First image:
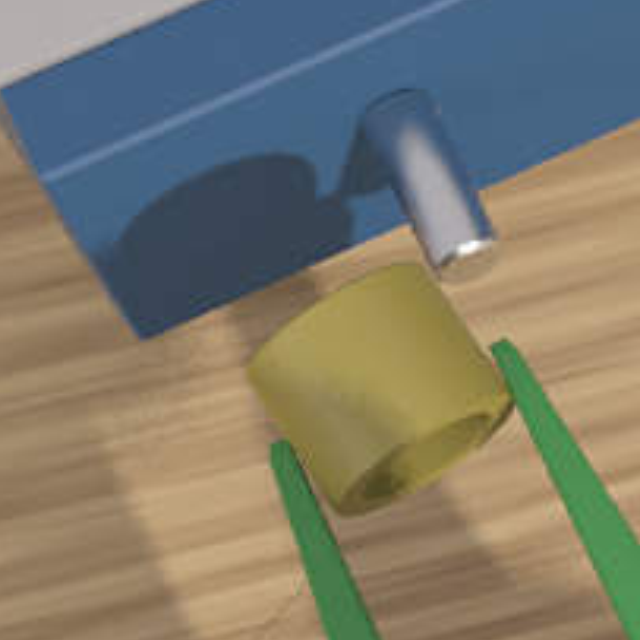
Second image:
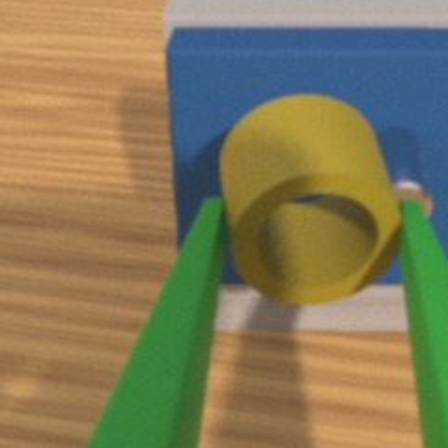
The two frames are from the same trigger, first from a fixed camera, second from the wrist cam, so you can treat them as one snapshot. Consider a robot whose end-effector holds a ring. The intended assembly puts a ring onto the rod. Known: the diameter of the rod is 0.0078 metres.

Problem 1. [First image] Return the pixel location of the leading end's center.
(335, 321)

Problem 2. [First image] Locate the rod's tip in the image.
(471, 266)

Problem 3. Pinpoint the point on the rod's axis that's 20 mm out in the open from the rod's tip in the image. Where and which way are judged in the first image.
(547, 424)

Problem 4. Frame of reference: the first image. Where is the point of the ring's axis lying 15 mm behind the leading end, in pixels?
(417, 441)

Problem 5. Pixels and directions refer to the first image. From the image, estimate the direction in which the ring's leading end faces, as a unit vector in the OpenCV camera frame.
[-0.58, -0.81, 0.12]

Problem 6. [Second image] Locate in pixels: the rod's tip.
(404, 208)

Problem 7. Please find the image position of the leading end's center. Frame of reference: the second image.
(299, 159)

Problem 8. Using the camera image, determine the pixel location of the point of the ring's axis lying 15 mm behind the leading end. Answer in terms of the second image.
(315, 232)

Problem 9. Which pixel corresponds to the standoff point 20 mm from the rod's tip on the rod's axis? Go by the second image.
(416, 283)

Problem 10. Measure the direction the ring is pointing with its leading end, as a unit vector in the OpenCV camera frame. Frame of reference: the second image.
[-0.13, -0.61, 0.78]

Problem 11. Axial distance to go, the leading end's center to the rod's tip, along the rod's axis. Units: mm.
4.1 mm

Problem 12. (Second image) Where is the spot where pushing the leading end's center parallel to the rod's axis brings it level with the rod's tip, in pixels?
(299, 147)

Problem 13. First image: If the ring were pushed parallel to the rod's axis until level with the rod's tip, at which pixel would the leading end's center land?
(320, 288)

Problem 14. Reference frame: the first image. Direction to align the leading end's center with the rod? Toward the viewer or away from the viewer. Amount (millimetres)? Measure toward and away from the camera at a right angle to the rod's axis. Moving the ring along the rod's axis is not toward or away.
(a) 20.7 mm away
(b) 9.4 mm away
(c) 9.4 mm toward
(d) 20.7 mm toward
b

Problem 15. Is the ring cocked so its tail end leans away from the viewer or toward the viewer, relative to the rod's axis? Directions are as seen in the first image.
away

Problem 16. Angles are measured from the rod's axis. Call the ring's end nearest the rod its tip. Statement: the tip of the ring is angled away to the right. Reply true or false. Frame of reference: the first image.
false

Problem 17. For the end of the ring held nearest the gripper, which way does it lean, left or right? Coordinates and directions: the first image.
right

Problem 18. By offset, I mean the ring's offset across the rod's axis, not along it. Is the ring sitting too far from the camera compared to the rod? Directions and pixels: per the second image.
No

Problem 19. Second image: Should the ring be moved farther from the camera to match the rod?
Yes

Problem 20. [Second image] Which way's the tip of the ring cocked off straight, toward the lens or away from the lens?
Toward

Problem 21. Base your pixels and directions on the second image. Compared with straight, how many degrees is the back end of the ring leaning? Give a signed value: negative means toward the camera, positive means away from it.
+12.0°
